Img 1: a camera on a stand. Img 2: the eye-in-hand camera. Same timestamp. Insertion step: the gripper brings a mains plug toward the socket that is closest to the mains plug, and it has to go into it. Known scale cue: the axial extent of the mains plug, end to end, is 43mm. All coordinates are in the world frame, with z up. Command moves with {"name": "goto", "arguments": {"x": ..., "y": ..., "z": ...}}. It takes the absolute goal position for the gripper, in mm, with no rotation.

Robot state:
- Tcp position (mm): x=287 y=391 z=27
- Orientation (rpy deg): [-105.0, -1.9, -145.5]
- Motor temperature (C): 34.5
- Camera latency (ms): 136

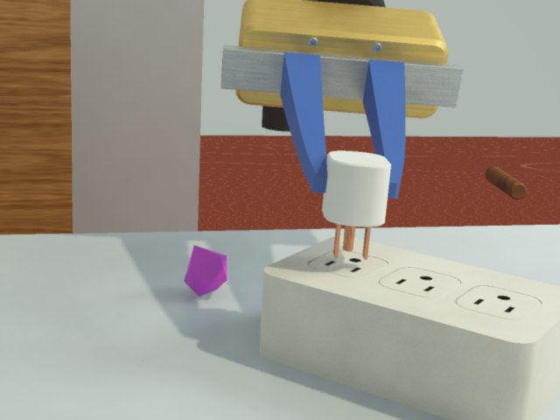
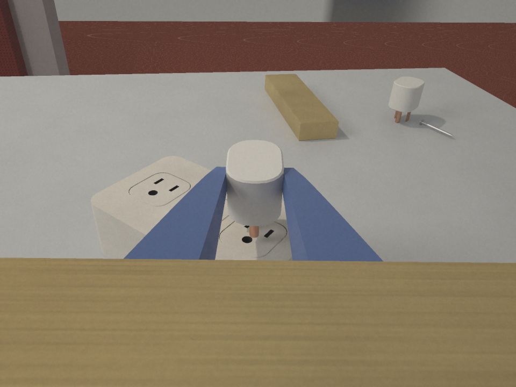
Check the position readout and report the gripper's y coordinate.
391
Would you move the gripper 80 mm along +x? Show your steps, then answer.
Now at x=287 y=391 z=27
Move by x=80 y=0 z=0
x: 287 + 80 = 367
y: 391 + 0 = 391
z: 27 + 0 = 27
Answer: {"name": "goto", "arguments": {"x": 367, "y": 391, "z": 27}}
